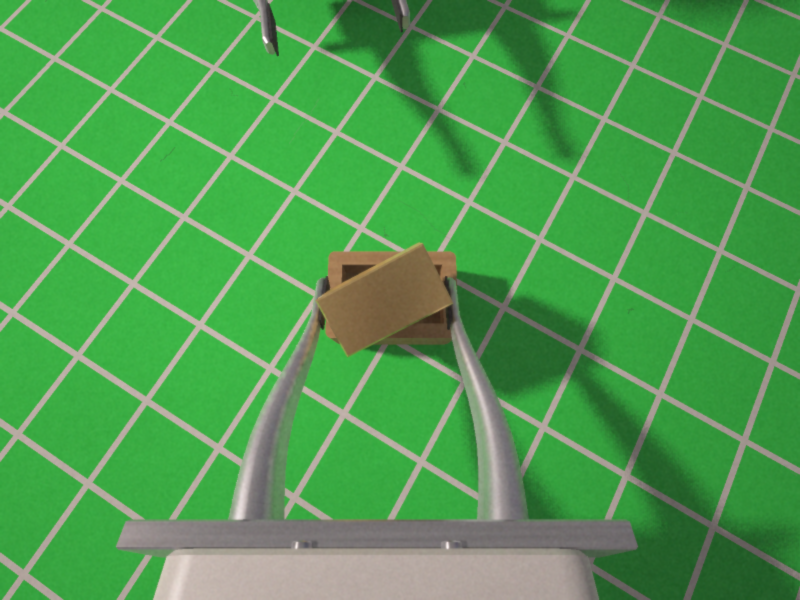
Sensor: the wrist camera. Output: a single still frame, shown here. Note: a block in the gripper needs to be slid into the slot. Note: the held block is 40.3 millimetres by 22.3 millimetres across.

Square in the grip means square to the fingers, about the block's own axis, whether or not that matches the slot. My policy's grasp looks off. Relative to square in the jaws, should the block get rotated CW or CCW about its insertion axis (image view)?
CW
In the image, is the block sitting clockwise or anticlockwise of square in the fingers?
anticlockwise
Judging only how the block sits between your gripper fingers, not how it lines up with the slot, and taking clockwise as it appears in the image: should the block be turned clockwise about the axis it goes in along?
Yes
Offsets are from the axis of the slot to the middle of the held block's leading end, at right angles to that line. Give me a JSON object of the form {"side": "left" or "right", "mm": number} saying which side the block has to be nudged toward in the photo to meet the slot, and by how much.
{"side": "right", "mm": 2}
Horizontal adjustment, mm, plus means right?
2 mm
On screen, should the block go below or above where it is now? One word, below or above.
above
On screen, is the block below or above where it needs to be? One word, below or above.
below
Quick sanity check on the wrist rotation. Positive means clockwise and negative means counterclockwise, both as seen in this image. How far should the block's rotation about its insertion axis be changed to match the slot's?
28°
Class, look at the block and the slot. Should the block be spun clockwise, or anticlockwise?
clockwise
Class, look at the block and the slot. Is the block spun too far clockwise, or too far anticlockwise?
anticlockwise
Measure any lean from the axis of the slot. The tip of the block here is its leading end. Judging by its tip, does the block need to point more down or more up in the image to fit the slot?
down
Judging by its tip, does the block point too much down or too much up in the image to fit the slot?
up
